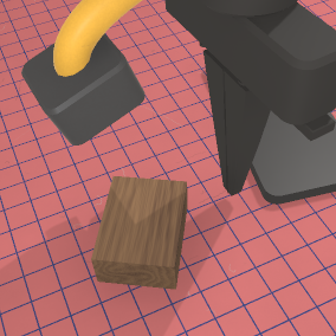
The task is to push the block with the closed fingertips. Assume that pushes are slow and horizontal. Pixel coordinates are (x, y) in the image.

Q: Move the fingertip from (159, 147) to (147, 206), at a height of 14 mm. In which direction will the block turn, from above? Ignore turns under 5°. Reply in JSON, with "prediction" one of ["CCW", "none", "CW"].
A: {"prediction": "none"}
